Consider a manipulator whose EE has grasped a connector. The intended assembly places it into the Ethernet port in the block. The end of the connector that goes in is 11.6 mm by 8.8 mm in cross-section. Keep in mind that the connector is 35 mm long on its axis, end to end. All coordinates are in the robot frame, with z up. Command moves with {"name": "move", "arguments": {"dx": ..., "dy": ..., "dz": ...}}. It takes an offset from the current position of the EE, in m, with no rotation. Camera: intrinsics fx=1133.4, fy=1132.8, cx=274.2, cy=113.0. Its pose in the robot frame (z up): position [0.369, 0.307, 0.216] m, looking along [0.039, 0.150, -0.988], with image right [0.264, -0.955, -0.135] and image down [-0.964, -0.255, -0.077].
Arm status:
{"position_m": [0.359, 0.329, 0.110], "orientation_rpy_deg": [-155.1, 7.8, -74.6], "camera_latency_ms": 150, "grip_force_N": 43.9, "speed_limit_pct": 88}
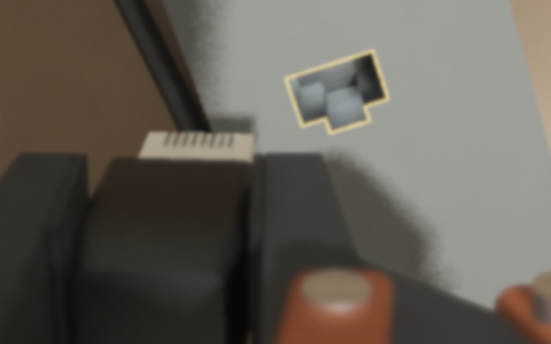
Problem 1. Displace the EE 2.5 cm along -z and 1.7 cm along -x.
{"name": "move", "arguments": {"dx": -0.017, "dy": 0.000, "dz": -0.025}}
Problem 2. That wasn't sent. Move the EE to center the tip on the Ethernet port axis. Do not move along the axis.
{"name": "move", "arguments": {"dx": 0.003, "dy": -0.016, "dz": -0.003}}
